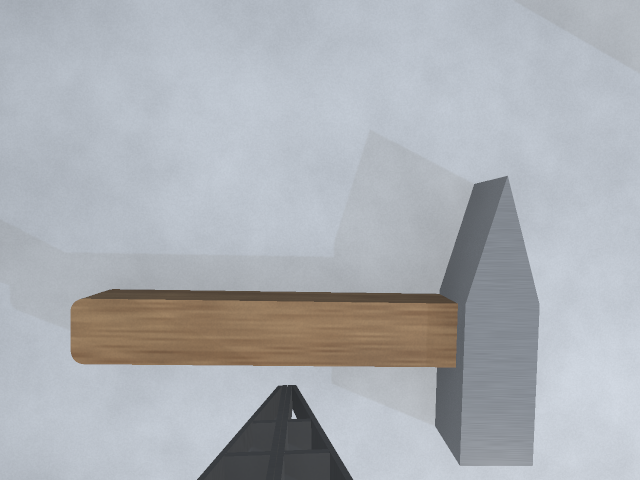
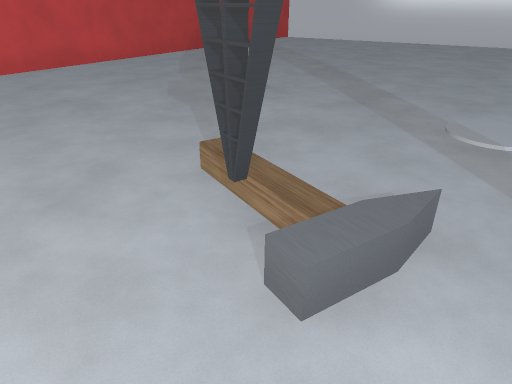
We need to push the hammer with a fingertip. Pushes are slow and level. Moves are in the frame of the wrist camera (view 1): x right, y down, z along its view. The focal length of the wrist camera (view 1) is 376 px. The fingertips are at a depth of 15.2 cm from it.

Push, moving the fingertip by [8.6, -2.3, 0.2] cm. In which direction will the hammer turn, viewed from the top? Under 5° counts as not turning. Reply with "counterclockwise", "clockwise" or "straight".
straight
